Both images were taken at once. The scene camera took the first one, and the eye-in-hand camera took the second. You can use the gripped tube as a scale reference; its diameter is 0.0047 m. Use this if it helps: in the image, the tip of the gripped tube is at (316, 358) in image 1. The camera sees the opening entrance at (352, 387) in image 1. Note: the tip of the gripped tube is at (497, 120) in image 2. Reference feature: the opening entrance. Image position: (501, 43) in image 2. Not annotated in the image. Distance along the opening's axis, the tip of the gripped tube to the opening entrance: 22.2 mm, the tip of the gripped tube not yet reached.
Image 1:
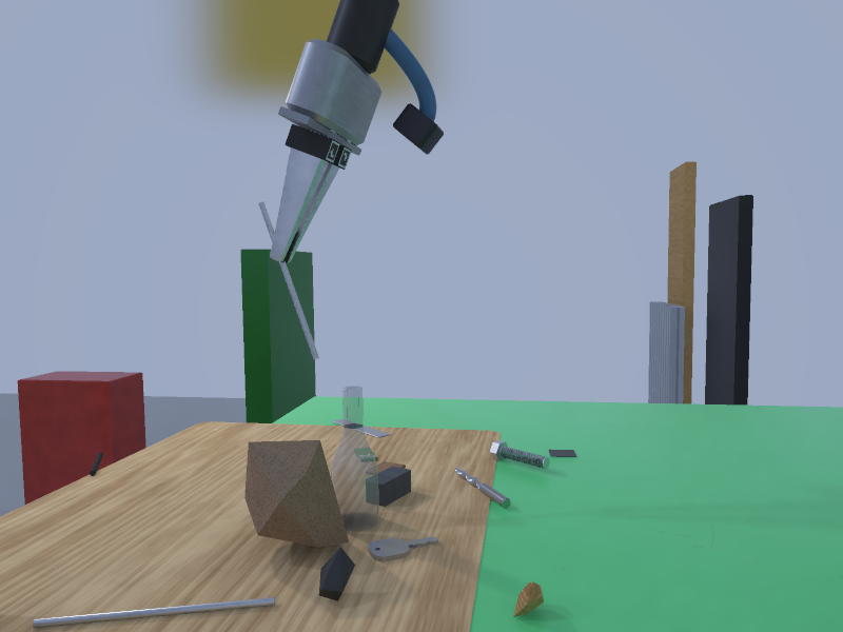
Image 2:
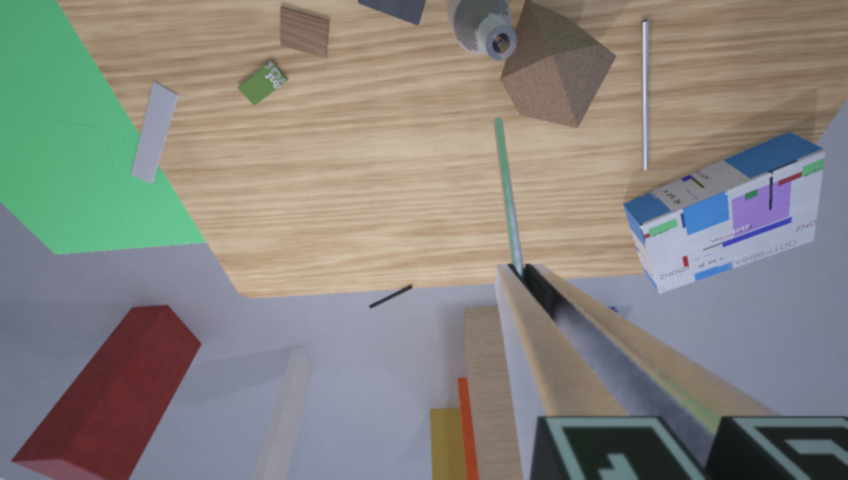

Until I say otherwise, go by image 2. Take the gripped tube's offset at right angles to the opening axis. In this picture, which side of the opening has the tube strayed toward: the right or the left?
It has strayed toward the left.
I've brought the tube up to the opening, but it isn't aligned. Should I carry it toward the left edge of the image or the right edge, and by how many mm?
The right edge, 2 mm
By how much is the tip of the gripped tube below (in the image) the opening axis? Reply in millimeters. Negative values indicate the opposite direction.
31
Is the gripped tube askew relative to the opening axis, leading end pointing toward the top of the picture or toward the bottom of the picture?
Up
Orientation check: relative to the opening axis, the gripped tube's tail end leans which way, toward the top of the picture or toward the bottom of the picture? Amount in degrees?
Down, 20 deg
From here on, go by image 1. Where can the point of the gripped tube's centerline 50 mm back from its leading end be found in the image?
(295, 300)
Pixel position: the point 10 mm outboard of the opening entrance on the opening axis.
(352, 375)
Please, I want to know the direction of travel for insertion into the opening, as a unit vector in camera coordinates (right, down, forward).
[0.01, 1.00, 0.07]
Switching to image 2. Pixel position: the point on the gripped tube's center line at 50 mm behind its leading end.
(508, 200)
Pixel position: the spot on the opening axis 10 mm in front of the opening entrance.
(505, 47)
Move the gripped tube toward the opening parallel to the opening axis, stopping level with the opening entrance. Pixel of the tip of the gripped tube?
(490, 105)
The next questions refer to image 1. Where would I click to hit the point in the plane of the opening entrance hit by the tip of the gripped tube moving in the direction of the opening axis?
(317, 386)
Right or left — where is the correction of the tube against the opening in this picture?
Right
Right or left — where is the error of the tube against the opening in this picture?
Left
